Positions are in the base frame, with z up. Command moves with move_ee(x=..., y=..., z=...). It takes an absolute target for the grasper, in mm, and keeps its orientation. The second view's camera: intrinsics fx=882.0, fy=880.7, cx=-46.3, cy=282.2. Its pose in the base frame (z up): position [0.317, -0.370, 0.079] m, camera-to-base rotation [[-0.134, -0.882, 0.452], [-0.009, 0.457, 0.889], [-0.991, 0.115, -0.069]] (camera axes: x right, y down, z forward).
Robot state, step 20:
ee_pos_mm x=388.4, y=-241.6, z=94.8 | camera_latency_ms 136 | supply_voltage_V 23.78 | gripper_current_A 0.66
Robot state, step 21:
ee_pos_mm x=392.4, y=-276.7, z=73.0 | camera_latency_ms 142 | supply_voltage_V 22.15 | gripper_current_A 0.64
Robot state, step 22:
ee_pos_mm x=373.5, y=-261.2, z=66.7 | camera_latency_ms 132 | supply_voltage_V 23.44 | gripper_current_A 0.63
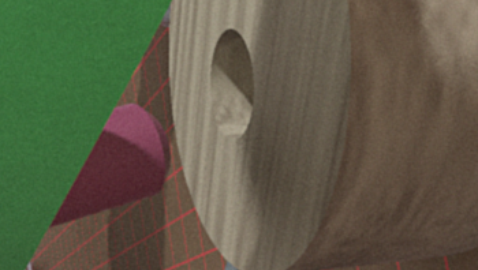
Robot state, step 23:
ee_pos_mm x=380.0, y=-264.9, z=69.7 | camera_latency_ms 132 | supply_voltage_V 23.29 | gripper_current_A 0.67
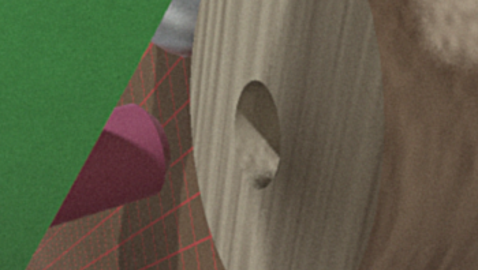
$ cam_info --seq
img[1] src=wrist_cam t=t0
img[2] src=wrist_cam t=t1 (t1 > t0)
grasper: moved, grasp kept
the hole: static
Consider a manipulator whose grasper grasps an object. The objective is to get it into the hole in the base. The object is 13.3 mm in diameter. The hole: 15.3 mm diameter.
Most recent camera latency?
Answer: 132 ms
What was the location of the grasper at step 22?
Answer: x=373.5, y=-261.2, z=66.7
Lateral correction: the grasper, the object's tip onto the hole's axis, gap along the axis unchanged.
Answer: move_ee(x=380.0, y=-265.1, z=69.7)
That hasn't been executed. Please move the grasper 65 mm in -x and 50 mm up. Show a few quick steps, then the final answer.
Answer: Now at x=380.0, y=-264.9, z=69.7
Move by x=-65.0, y=0.0, z=50.0
x: 380.0 - 65.0 = 315.0
y: -264.9 + 0.0 = -264.9
z: 69.7 + 50.0 = 119.7
Answer: move_ee(x=315.0, y=-264.9, z=119.7)
